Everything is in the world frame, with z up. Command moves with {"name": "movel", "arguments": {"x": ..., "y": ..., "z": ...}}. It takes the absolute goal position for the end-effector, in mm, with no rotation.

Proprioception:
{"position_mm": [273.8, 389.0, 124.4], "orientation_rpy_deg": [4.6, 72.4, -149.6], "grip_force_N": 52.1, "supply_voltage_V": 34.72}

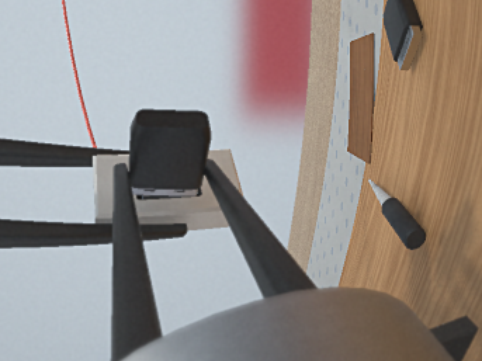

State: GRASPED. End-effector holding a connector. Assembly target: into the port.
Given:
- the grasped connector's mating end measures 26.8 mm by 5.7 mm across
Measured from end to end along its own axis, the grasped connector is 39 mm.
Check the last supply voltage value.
34.72 V
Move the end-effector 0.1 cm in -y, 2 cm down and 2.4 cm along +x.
{"name": "movel", "arguments": {"x": 297.8, "y": 388.0, "z": 104.4}}
